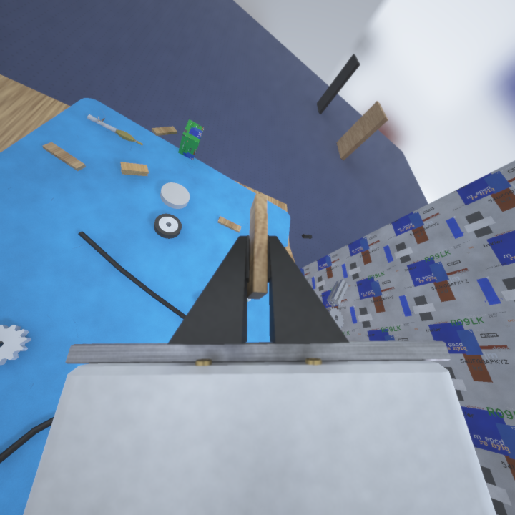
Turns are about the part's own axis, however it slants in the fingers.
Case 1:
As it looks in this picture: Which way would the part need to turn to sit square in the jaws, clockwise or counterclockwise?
counterclockwise
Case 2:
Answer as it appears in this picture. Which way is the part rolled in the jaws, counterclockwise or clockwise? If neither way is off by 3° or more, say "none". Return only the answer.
clockwise
